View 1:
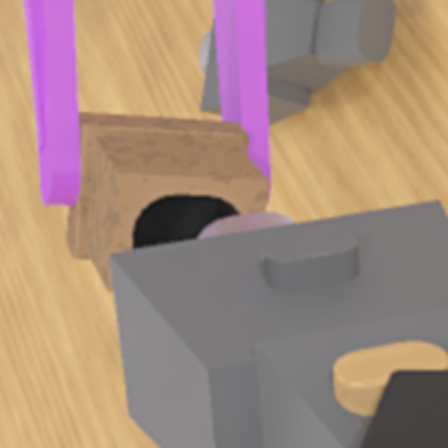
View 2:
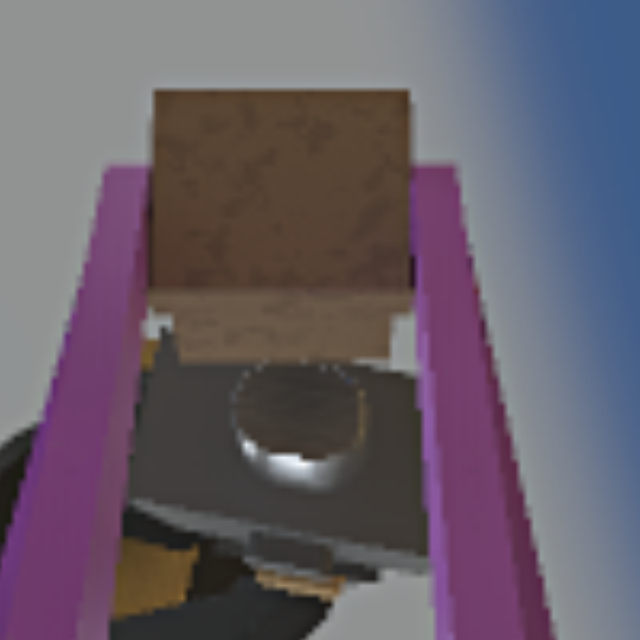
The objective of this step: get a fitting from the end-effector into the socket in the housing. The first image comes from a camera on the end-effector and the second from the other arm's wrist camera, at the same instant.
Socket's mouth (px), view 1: (189,236)
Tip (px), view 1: (247,253)
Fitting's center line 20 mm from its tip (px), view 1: (296,322)
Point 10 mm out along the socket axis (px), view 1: (207,261)
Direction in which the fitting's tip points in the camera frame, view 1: [-0.41, -0.48, 0.78]
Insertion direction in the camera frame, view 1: [-0.39, -0.43, 0.81]
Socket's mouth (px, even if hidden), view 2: (285,281)
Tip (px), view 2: (298,409)
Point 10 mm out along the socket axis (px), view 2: (286,314)
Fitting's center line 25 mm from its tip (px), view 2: (307,459)
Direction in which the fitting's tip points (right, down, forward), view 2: [-0.03, -0.37, -0.93]
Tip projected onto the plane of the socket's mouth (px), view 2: (296,339)
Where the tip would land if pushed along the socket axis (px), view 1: (202,193)

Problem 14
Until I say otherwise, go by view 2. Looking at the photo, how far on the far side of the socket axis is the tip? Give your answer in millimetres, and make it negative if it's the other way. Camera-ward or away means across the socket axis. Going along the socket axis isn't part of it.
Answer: -6.1

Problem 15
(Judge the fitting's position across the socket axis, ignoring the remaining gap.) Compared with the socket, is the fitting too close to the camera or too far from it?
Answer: Too close

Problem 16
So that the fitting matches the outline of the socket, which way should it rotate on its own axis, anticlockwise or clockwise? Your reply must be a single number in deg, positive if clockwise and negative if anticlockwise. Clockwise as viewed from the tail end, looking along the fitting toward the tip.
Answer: 11.4

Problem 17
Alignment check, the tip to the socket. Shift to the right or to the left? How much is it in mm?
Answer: Left, 0.9 mm

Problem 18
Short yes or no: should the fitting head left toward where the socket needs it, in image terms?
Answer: Yes

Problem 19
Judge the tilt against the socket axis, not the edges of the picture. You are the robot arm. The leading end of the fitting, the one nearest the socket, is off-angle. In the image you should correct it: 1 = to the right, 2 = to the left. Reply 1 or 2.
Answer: 1

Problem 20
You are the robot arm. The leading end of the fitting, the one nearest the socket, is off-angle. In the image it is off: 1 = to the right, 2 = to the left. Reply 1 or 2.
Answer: 2

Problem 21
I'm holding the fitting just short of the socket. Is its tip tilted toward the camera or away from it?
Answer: Toward the camera.

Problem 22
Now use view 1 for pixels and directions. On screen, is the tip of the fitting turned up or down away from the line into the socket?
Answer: up
